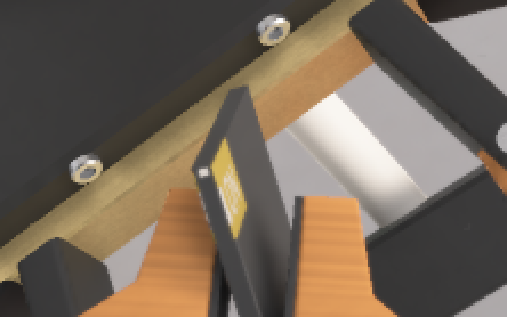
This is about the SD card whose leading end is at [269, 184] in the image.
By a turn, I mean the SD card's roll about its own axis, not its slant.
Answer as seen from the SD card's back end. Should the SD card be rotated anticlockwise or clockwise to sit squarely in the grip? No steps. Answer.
clockwise
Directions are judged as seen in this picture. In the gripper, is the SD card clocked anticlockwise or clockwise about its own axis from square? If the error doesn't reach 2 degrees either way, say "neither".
anticlockwise
